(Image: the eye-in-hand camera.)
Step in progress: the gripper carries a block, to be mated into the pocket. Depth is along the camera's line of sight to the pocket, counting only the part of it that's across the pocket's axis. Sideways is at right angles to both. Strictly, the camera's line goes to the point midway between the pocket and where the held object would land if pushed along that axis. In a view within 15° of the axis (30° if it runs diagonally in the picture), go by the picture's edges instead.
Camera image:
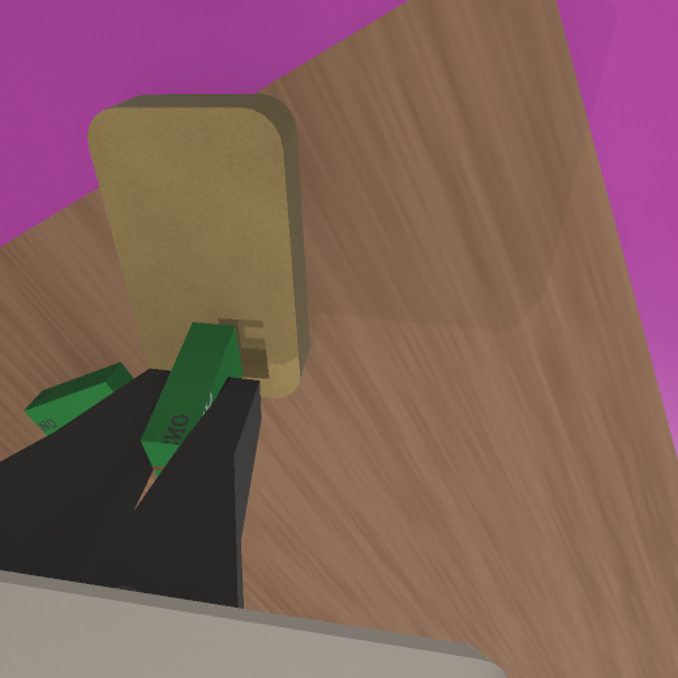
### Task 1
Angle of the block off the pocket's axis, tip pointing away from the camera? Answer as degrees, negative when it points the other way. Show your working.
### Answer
If it were straight, the block would be seen about 39° from end-on
It's seen about 49° from end-on
Its rear end leans 49 - 39 = 10° away from the camera, so its tip points toward the camera
So: -10

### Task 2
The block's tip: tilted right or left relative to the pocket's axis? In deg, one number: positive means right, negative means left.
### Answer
-6

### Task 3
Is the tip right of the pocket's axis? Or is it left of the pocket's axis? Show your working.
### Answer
Tip at [219, 348], pocket at [244, 349]
Gap along the axis ≈ 3.7 mm
Pushed straight in, it lands at [223, 340]
Its miss has a component of 22.9 px left
Scale that way ≈ 3.78 px/mm
Offset = 22.9 / 3.78 = 6.1 mm
So: left

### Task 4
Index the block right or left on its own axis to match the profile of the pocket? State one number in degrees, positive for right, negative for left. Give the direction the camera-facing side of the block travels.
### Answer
-3
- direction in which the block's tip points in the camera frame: [0.13, -0.73, 0.67]
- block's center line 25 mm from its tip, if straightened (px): [185, 409]
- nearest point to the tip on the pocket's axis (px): [240, 357]
